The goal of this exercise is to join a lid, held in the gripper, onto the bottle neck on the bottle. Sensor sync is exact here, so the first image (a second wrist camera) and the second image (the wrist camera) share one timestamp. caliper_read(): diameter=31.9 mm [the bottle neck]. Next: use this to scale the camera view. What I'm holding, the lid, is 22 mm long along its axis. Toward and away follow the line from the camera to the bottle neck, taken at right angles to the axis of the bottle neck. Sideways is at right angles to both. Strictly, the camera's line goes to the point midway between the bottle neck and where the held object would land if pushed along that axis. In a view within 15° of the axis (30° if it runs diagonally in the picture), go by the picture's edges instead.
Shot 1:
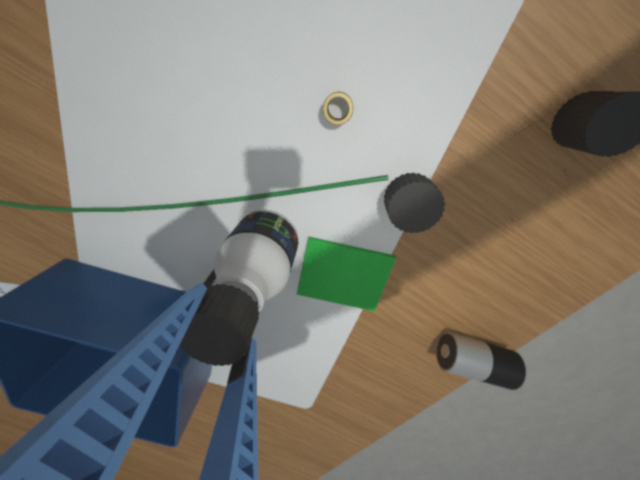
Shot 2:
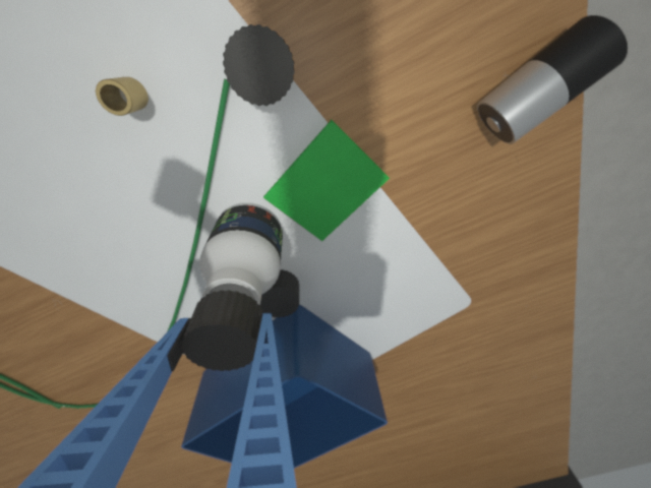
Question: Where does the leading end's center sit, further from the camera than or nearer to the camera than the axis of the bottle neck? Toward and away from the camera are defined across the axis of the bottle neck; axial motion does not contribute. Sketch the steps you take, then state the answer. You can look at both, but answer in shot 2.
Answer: Shot 2: leading end at (229, 314), bottle neck at (231, 300)
Shot 1: leading end at (227, 309), bottle neck at (236, 299)
Let g be the gap along the axis, d the offset away from shot 2's camera, and s the offset to the right in shot 2
s ≈ 0.9 mm
In shot 2 it looks 7.2 mm out along the axis: 0.72 g + 0.69 d = 7.2
In shot 1 it looks -1.3 mm across the axis (right is positive): -0.76 d + 0.65 s = -1.3
Solving: g = 7.6 mm, d = 2.5 mm
=> Further
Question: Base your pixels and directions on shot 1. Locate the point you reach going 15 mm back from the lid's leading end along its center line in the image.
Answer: (216, 330)
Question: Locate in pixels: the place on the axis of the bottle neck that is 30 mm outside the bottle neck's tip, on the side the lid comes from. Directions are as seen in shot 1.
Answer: (214, 340)
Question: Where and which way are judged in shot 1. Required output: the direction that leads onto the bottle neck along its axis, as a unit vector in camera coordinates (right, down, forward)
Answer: [0.09, -0.46, 0.88]
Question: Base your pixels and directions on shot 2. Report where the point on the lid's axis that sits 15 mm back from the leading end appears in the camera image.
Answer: (223, 337)
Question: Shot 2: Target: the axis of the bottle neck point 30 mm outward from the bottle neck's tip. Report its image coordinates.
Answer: (219, 346)
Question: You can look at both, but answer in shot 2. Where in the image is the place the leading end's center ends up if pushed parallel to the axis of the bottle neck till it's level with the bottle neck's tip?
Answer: (232, 303)
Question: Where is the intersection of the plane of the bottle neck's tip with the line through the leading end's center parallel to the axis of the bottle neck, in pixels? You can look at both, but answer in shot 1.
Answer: (232, 300)
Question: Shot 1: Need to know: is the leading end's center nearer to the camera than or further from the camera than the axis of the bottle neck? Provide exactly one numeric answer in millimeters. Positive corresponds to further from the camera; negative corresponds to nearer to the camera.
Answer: 2.3
